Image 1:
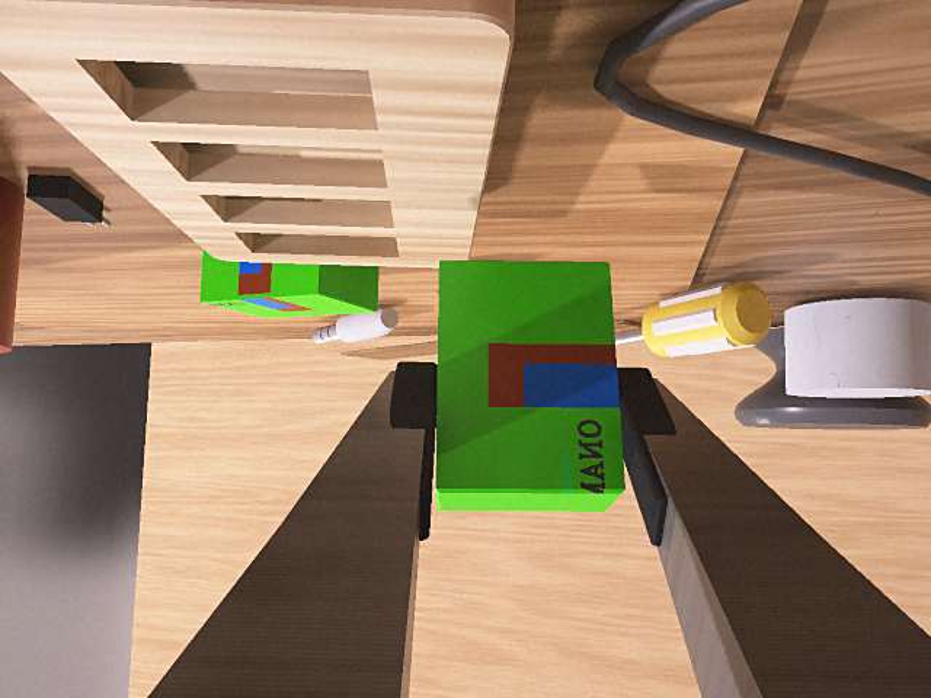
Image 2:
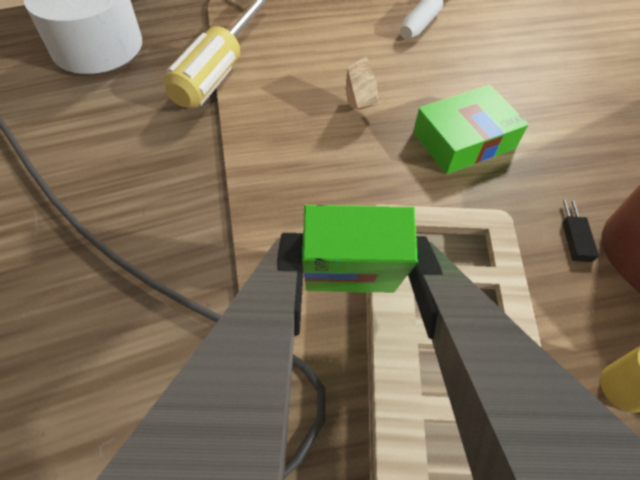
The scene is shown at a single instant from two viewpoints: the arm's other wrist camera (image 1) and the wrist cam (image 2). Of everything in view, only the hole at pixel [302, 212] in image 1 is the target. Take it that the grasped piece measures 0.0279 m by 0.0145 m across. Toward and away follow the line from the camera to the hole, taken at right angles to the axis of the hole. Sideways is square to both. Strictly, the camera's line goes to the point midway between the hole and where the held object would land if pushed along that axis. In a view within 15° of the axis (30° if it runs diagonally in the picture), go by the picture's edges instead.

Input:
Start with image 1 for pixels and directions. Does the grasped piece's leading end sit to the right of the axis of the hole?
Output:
Yes
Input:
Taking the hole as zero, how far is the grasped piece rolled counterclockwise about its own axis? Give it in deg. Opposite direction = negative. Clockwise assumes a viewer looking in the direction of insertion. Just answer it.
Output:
+1
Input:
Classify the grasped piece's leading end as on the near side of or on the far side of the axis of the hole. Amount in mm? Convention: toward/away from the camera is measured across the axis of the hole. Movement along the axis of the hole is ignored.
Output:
Far side, 4.7 mm
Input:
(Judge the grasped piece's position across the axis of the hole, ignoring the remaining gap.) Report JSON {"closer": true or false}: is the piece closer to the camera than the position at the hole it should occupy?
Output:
{"closer": false}
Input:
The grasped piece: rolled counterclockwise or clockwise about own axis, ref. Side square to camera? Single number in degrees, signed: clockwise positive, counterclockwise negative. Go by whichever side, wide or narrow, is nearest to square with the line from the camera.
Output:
+5
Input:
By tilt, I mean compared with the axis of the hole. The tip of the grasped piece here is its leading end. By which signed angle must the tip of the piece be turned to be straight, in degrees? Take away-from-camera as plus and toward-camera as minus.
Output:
-15°
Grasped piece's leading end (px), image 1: [520, 279]
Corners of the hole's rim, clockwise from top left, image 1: [198, 194], [390, 201], [394, 228], [224, 222]
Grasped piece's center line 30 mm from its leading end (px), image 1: [525, 449]
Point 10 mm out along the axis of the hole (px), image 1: [299, 272]
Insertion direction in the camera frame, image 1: [0.03, -0.99, 0.11]
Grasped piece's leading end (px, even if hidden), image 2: [349, 270]
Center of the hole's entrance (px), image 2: [459, 303]
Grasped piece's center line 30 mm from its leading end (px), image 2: [357, 242]
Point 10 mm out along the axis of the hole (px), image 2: [467, 289]
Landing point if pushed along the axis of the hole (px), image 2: [347, 282]
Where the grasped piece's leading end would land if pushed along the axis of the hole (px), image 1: [521, 228]
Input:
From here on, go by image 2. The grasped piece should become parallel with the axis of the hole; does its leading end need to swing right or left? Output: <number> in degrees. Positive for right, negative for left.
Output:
+5
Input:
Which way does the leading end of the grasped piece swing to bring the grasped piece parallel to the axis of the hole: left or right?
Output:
Right
